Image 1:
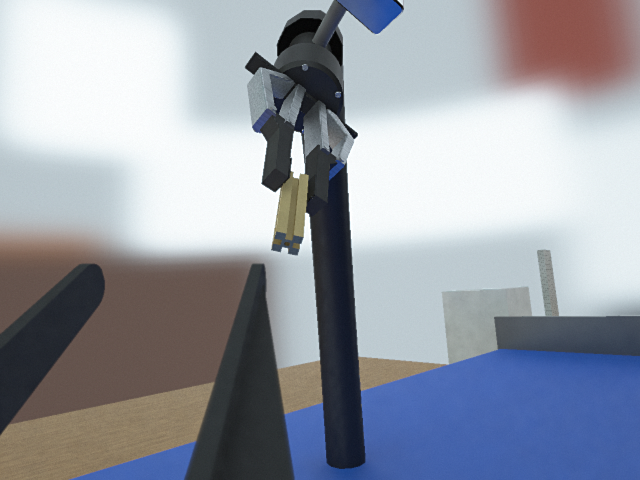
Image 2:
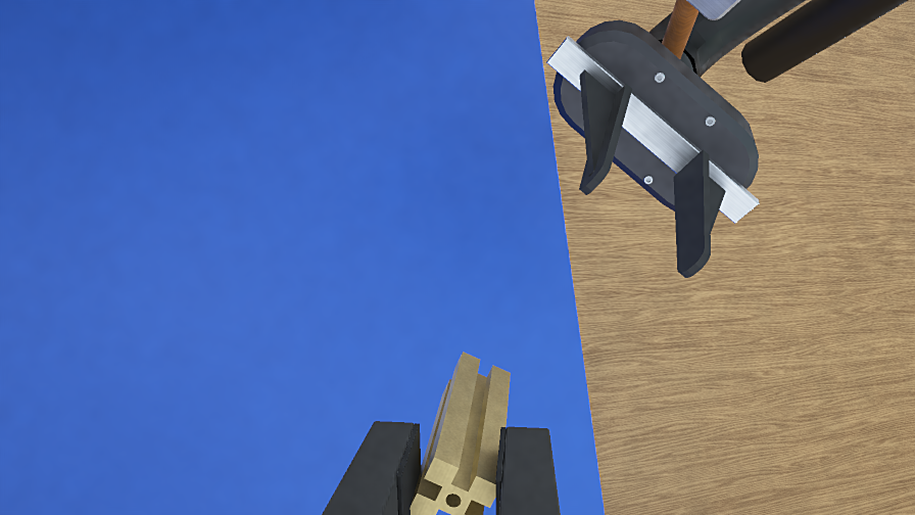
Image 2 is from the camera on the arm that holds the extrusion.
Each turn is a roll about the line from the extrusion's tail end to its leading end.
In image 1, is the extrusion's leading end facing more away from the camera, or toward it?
Toward

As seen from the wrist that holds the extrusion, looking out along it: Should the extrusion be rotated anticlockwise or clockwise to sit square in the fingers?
Anticlockwise

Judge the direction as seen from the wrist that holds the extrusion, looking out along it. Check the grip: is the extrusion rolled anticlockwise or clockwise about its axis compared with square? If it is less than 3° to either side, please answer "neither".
Clockwise
